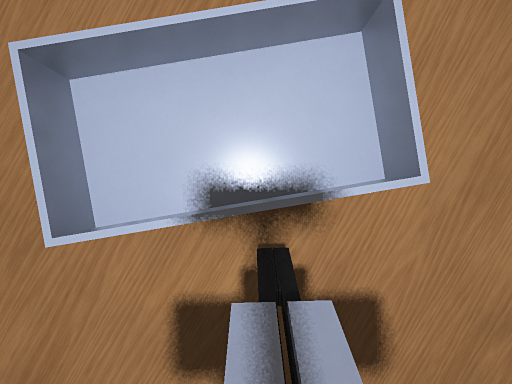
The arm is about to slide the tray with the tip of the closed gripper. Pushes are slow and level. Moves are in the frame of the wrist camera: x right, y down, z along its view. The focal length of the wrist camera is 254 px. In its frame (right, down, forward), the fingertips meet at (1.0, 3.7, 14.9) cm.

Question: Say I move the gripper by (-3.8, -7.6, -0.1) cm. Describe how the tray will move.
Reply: It slides, and turns clockwise by about 15° (seen from above).

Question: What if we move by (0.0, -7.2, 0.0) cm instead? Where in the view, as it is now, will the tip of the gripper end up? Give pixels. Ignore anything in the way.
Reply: (272, 132)
